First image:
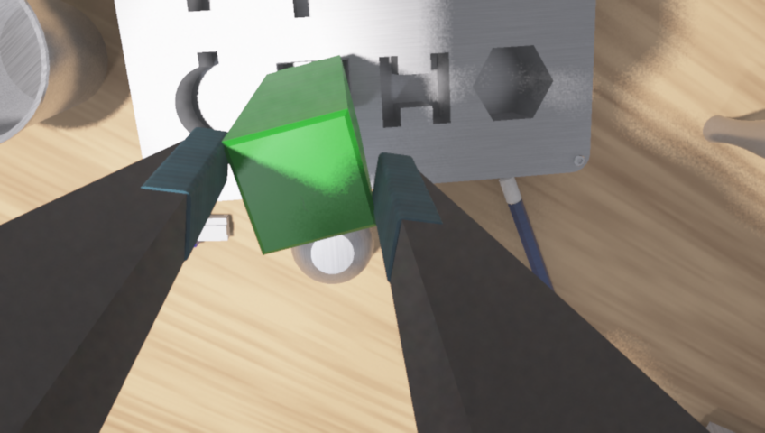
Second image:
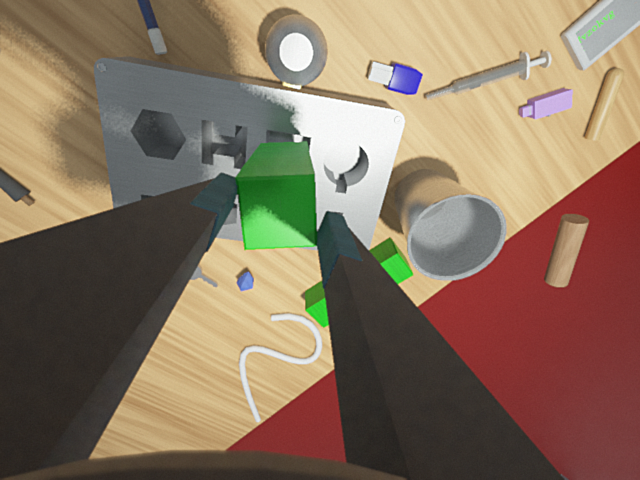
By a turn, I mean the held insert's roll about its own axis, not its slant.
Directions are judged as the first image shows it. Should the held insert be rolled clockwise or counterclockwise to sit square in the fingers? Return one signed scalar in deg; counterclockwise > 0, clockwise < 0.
-23
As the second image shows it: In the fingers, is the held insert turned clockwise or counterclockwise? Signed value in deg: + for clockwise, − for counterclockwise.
-23
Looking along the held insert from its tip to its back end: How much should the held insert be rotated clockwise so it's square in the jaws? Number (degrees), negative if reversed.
-23
